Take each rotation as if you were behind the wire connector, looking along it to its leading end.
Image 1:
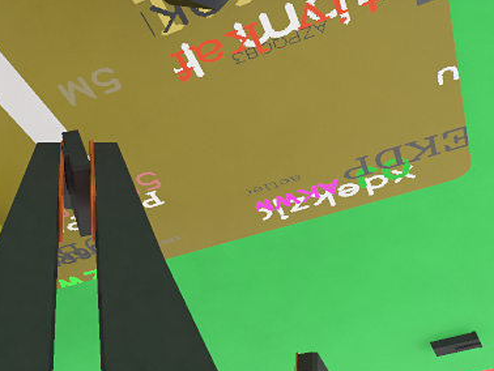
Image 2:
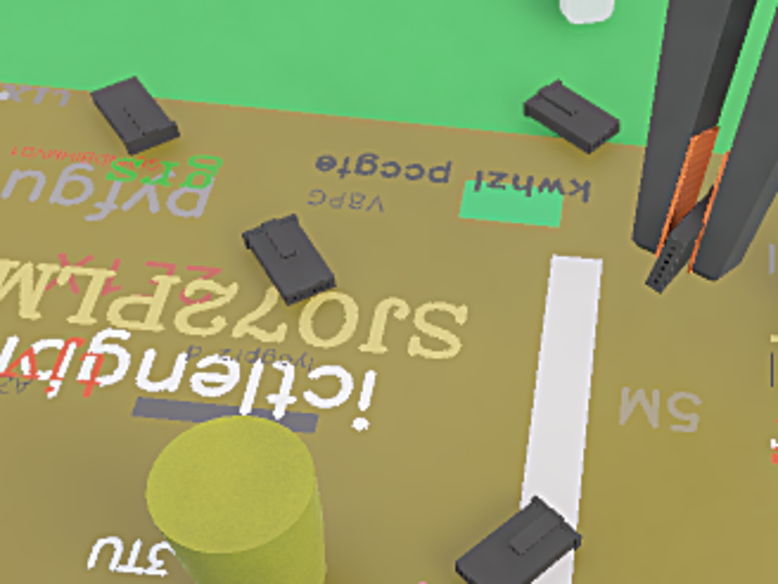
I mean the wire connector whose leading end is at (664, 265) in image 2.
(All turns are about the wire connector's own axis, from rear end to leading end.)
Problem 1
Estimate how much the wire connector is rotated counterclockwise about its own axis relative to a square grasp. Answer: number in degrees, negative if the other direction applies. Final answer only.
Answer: 12
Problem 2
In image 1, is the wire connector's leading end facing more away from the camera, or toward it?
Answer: away
